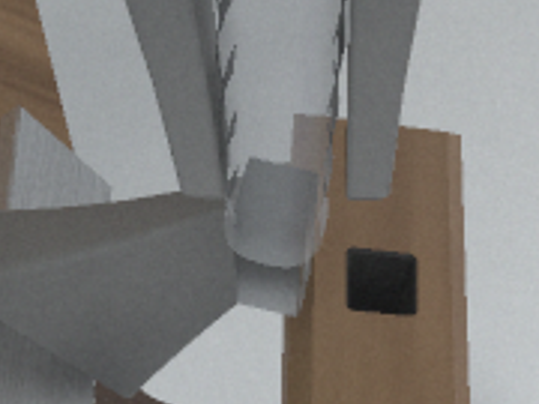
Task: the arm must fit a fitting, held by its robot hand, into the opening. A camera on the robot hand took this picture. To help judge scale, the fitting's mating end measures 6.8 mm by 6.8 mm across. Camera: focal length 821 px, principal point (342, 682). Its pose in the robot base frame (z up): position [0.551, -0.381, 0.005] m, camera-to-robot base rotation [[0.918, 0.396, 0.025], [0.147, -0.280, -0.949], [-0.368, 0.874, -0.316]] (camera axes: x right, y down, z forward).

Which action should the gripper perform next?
Tilt the fitting's rear end 2.1 deg right, pivoting on its tip. Twist it 10.4 deg counterclockwise, as seen from its rear end. Shift the fitting 11.5 mm right and 3.8 mm away from the camera. Then guide it straight in.

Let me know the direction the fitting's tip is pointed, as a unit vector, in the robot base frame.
[0.03, -1.00, -0.04]

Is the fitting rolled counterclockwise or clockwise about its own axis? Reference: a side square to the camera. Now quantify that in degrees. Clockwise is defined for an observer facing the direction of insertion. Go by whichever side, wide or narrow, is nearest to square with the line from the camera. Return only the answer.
clockwise, 10.2 deg

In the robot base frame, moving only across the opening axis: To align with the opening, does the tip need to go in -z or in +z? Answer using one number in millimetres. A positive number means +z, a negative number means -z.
-6.5

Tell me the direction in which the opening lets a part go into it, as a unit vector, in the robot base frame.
[-0.01, -1.00, -0.06]

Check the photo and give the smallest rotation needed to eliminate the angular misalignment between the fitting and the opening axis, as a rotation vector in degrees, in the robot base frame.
[1, 0, -2]

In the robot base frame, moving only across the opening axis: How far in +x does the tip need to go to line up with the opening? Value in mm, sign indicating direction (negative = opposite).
10.2

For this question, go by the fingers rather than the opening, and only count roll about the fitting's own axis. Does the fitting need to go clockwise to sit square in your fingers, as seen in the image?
No

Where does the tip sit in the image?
(274, 285)

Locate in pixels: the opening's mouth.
(381, 281)

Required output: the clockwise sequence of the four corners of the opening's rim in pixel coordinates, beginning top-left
(349, 249), (413, 256), (414, 313), (348, 307)

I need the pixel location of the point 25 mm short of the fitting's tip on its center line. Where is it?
(281, 55)

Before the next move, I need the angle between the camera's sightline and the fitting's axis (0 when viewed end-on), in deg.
40.7 deg

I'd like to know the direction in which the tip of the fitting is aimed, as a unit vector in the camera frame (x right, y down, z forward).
[-0.10, 0.26, 0.96]

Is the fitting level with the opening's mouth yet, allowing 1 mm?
yes

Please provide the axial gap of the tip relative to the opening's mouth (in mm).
0.3 mm

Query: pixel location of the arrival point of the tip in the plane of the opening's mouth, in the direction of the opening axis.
(273, 287)
